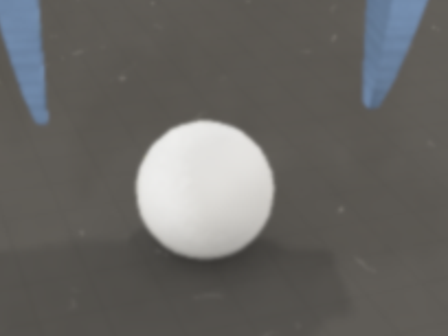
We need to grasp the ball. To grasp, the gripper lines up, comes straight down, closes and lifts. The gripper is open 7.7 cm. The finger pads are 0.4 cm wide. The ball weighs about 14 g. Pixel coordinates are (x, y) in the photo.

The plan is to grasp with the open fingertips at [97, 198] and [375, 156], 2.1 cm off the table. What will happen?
It's held firmly, and lifts cleanly.
